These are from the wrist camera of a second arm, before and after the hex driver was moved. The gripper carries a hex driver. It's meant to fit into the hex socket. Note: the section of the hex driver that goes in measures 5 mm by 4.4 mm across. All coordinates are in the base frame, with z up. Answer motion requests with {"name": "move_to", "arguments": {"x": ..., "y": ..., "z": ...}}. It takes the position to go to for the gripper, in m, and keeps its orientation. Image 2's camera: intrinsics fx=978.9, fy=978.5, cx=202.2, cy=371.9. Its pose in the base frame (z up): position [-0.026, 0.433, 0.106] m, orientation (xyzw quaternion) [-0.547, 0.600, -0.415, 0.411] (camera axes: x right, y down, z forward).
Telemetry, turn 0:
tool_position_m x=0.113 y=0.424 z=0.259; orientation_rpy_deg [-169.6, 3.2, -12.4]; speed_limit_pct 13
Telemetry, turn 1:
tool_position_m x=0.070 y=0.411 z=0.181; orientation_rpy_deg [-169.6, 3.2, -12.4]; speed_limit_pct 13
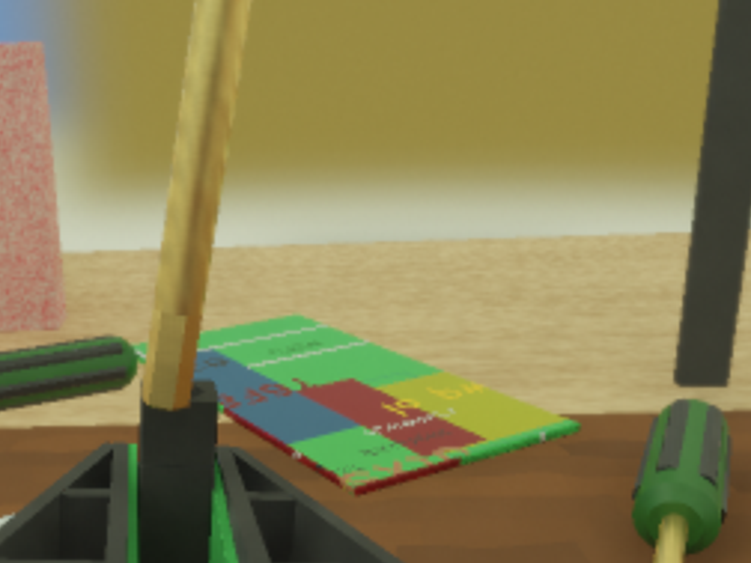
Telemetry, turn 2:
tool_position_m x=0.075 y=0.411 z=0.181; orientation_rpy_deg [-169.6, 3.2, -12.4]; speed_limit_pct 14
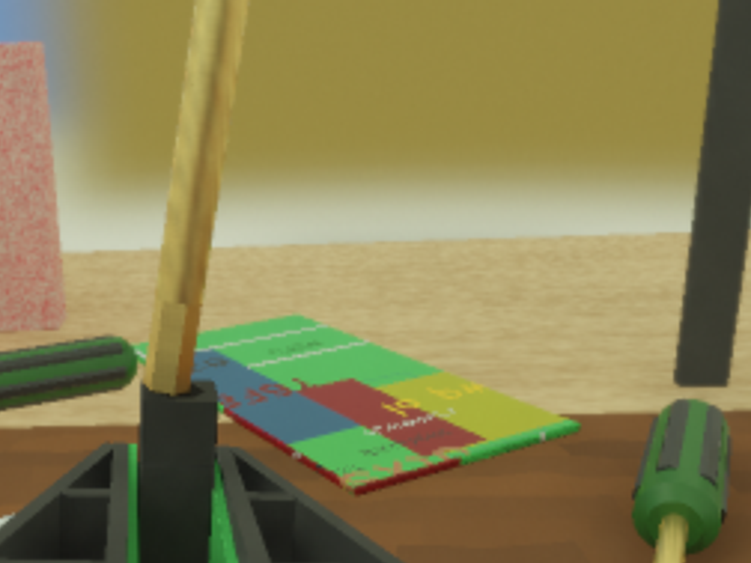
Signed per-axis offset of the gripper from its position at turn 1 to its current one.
x=0.005 y=0.000 z=0.000
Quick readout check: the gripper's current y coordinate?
0.411 m
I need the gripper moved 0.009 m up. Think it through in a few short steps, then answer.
Now at x=0.075 y=0.411 z=0.181
Move by x=0.000 y=0.000 z=0.009
x: 0.075 + 0.000 = 0.075
y: 0.411 + 0.000 = 0.411
z: 0.181 + 0.009 = 0.190
Answer: {"name": "move_to", "arguments": {"x": 0.075, "y": 0.411, "z": 0.190}}
